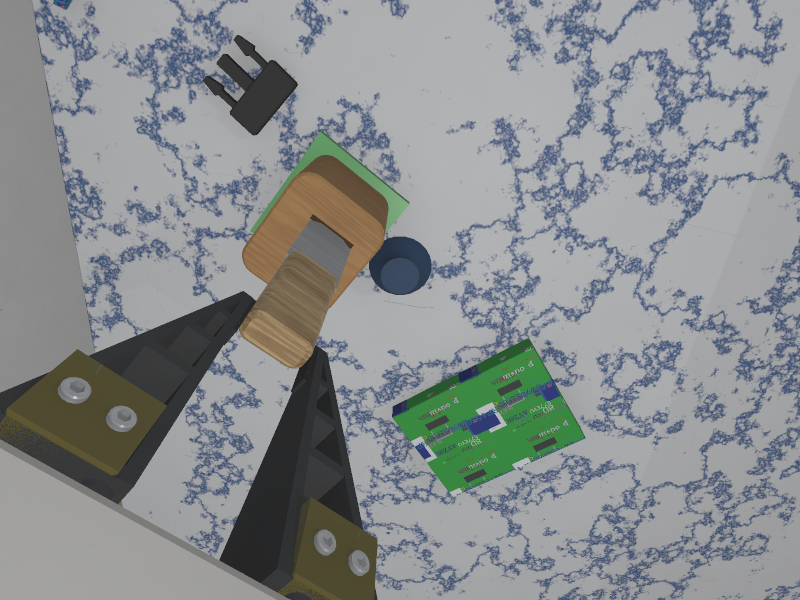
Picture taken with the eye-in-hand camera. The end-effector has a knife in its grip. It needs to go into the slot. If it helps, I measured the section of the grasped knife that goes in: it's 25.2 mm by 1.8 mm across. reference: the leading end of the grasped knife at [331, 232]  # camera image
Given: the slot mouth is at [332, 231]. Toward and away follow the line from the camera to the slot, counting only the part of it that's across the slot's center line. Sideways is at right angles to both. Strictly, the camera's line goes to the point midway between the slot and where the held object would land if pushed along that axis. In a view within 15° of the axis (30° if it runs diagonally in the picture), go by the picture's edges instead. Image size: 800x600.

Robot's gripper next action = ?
It's lined up and straight, so push it straight in.

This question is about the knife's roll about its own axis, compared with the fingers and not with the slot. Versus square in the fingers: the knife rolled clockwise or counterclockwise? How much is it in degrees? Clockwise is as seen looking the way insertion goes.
counterclockwise, 3°
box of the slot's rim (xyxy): [309, 214, 353, 249]
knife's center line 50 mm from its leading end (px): [315, 264]
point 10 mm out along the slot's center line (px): [329, 237]
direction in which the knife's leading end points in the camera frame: [0.01, -0.41, 0.91]
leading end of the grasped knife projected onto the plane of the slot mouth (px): [331, 232]
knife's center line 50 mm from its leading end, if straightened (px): [315, 265]
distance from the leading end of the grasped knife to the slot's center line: 0 mm
